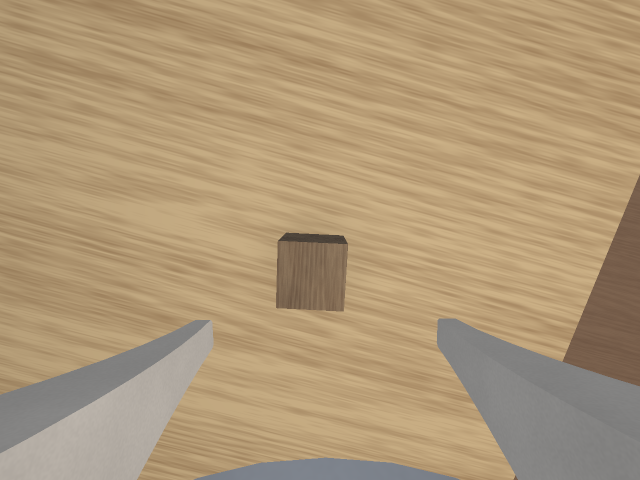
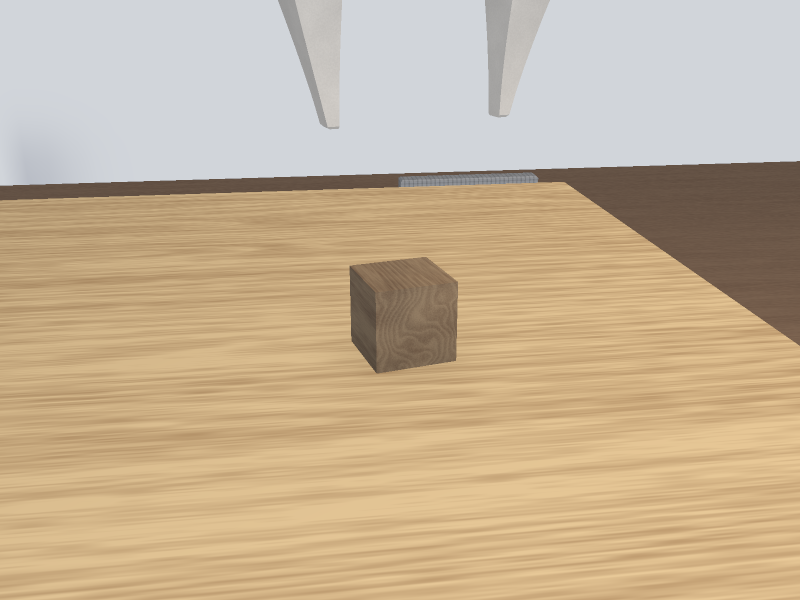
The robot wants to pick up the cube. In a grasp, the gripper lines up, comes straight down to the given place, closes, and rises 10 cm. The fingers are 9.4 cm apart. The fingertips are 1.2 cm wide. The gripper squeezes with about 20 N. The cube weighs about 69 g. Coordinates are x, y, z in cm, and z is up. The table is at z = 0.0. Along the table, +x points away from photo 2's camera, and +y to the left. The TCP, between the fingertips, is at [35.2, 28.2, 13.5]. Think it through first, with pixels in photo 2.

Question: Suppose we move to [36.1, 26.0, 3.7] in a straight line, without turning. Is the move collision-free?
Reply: Path of the gripper's tip: [417, 121] to [452, 285]
Height above the table: 13.5 cm to 3.7 cm
After 8.8 cm, a finger hits the cube at [377, 280].
Answer: No.
